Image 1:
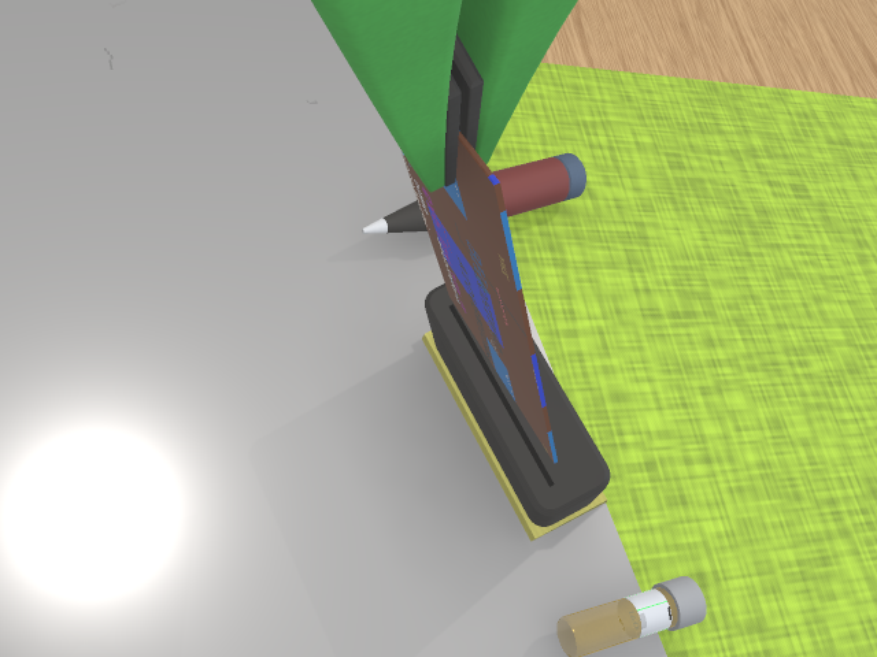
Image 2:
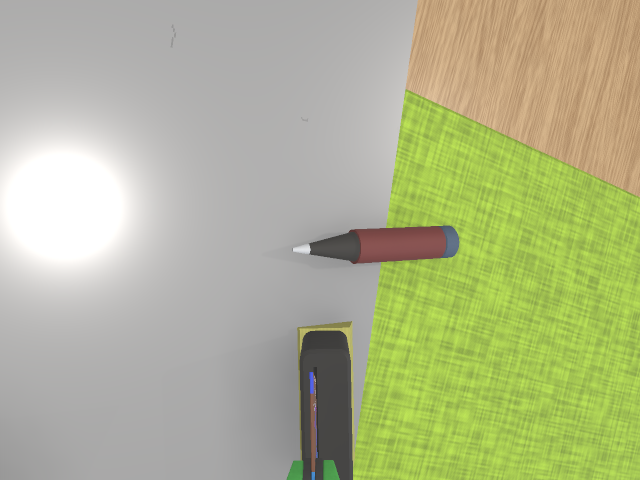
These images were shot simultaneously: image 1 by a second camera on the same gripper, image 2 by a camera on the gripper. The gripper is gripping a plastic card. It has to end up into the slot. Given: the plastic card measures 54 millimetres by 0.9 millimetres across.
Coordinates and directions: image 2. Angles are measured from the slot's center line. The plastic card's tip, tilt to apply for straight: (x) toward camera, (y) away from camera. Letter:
x
